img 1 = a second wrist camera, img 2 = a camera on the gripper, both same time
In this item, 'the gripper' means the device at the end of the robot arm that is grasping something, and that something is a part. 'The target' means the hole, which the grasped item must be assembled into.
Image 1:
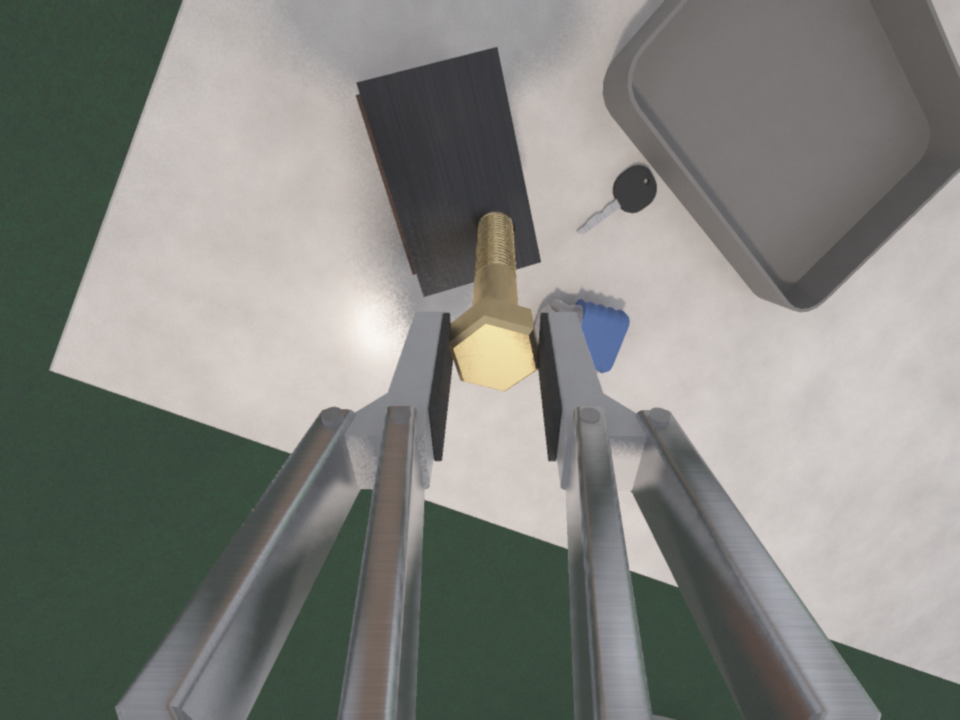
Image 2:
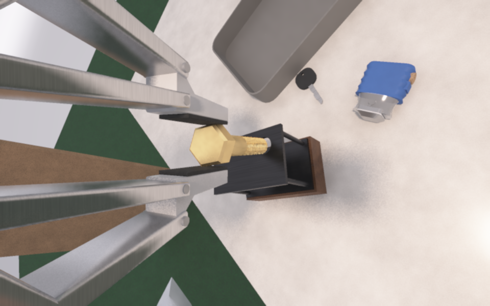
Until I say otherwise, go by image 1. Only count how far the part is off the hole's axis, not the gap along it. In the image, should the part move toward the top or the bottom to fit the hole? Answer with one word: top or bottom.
bottom

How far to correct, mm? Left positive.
-1 mm

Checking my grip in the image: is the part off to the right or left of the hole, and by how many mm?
Left, 1 mm

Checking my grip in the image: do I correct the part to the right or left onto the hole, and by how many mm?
Right, 1 mm

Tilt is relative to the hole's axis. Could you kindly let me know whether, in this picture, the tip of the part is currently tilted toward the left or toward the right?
The tip is tilted toward the right.

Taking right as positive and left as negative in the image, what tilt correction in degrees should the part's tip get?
-12°

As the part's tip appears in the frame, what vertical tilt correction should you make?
Tip tilted down

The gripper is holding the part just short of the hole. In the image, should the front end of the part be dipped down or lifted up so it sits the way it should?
down
